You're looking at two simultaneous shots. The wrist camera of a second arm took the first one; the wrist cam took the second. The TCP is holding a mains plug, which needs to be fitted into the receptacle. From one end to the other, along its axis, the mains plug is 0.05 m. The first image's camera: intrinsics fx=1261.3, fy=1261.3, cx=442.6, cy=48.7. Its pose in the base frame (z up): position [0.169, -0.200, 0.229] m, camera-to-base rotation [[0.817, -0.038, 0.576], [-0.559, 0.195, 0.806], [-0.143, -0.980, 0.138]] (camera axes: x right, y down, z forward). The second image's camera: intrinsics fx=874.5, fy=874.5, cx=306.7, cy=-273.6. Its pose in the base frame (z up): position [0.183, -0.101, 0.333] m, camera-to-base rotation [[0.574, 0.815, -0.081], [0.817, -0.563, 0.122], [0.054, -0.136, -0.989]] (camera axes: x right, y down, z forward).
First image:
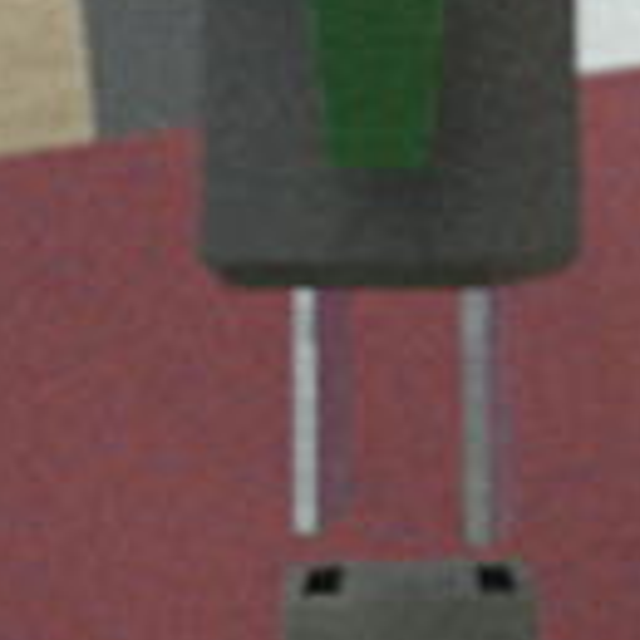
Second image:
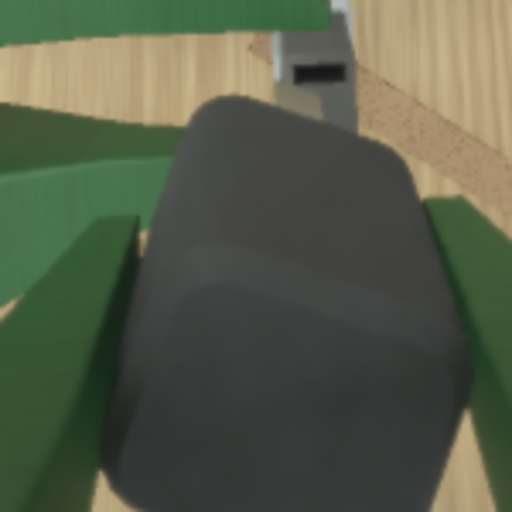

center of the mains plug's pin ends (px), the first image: (406, 532)
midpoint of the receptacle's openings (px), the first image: (409, 579)
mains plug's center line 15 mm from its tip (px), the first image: (404, 314)
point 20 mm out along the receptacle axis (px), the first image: (406, 304)
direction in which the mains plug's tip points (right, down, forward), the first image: [0.01, 0.99, -0.13]
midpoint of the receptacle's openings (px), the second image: (321, 118)
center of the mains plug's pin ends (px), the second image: (279, 135)
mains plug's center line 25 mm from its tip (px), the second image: (282, 243)
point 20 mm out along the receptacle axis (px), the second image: (331, 193)
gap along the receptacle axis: 5 mm
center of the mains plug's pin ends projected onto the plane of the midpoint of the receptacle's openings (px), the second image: (278, 119)
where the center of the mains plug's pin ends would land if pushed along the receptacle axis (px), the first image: (406, 604)
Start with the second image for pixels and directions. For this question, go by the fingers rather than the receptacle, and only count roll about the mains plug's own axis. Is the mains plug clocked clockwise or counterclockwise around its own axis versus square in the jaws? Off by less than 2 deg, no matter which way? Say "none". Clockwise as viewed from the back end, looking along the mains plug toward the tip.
clockwise
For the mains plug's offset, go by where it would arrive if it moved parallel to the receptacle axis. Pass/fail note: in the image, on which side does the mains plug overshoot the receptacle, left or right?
Left
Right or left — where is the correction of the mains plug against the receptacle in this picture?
Right
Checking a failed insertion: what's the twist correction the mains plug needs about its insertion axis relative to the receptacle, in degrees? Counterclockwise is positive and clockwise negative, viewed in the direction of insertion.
22°
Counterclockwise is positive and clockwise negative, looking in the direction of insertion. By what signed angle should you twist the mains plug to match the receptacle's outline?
+22°
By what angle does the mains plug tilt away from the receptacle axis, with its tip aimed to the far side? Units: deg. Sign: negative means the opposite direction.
0
